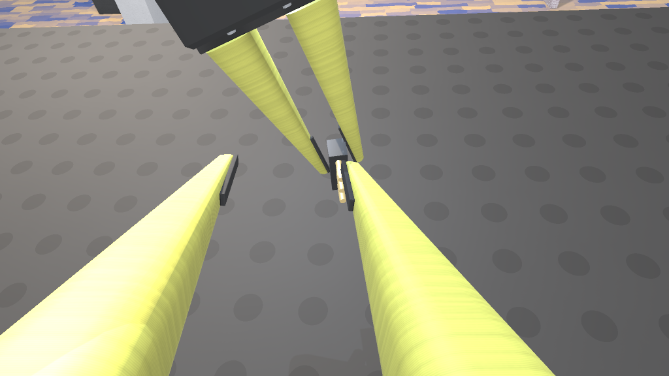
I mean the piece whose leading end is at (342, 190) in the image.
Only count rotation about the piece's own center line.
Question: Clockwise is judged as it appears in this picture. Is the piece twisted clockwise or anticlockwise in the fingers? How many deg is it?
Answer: Clockwise, 19°

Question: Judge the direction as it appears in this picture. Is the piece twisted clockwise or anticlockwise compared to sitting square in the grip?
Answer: Clockwise

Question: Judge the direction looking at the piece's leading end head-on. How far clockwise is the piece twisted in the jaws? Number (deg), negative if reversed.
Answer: 19

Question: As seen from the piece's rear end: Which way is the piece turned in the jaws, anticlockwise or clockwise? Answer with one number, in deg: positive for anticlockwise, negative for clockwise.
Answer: 19
